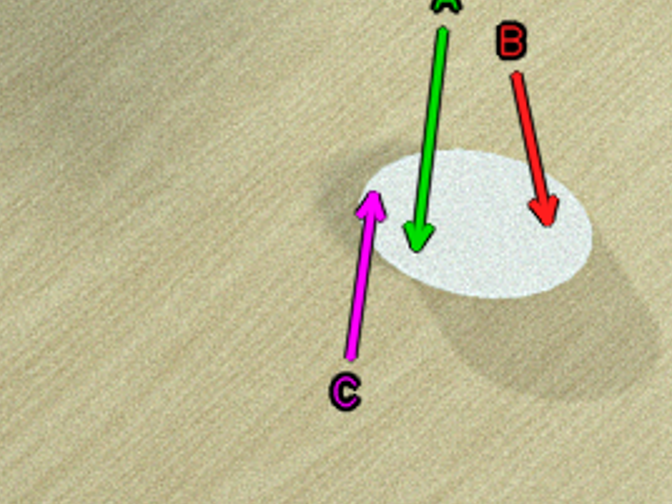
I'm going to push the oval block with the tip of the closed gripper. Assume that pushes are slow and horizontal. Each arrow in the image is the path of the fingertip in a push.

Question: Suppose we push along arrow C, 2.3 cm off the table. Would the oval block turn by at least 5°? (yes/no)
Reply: yes

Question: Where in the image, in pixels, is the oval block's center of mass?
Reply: (480, 222)

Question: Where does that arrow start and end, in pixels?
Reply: From (350, 356) to (373, 196)
